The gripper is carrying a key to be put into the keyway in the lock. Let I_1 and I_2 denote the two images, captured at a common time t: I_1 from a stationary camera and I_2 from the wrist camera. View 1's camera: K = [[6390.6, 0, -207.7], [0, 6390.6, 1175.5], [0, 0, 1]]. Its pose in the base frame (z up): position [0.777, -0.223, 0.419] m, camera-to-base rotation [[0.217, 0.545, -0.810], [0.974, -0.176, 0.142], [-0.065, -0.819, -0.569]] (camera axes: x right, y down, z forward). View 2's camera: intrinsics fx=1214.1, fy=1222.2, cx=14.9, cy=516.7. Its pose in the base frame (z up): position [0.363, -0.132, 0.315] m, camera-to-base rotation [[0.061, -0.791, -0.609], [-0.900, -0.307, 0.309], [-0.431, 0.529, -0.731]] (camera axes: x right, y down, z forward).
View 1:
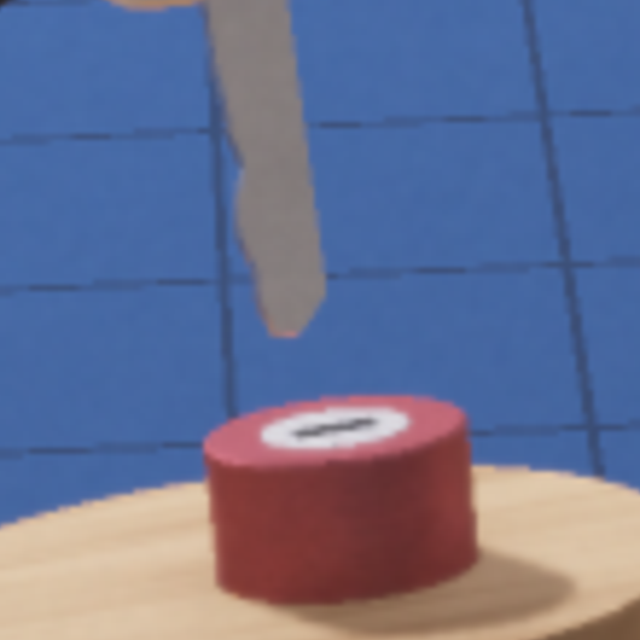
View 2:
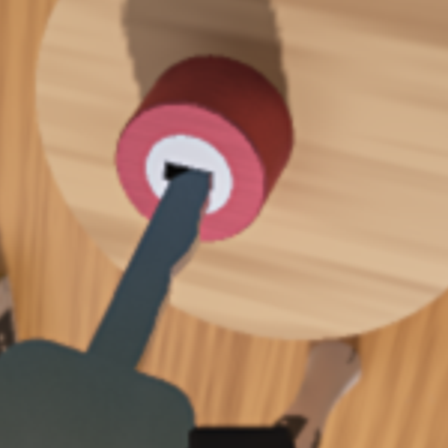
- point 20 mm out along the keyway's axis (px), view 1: (314, 205)
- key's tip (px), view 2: (202, 176)
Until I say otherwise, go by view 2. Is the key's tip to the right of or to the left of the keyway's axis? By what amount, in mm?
1.7 mm right
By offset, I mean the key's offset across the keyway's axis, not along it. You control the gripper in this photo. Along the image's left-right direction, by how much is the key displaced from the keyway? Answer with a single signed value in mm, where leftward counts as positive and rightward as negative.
-1.7 mm
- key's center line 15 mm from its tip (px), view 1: (265, 162)
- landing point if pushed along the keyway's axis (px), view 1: (300, 459)
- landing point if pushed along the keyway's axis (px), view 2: (230, 131)
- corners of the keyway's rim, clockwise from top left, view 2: (164, 160), (214, 171), (212, 191), (163, 179)
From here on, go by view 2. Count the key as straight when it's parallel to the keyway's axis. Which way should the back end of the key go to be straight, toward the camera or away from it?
Toward the camera, by 20.6°.
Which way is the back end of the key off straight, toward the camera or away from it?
Away from the camera, by 20.6°.
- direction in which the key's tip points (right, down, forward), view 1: [0.13, 0.99, -0.02]
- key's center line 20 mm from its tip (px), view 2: (141, 302)
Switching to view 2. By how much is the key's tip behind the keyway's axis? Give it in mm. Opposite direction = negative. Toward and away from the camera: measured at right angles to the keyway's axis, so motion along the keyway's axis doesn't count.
-10.3
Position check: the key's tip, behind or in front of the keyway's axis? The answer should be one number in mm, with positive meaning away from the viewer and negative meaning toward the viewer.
-10.3
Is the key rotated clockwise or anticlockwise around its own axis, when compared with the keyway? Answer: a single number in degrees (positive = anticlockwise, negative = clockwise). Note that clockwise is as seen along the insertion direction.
-1.4
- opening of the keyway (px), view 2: (188, 175)
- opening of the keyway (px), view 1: (334, 428)
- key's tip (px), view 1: (288, 335)
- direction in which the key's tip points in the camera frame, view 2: [0.43, -0.88, 0.22]
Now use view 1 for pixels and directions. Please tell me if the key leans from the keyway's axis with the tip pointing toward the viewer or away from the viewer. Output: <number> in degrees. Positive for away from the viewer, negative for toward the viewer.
-21.1
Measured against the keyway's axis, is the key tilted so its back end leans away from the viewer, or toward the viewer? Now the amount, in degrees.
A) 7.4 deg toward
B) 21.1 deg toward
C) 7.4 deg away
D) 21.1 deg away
D
